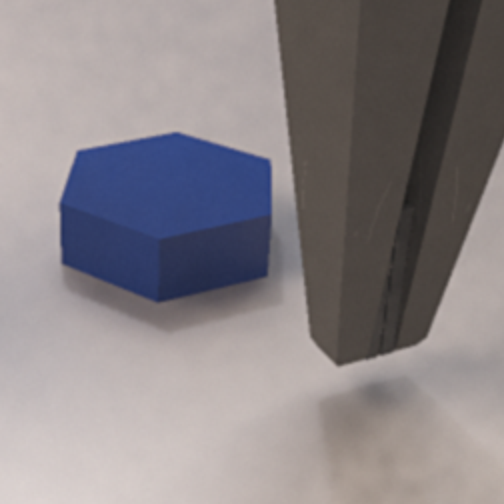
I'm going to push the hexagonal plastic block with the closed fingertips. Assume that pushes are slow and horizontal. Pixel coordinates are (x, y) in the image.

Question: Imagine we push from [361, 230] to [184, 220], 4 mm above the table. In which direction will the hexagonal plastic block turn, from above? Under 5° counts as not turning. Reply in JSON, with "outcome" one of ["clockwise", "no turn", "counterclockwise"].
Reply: {"outcome": "no turn"}
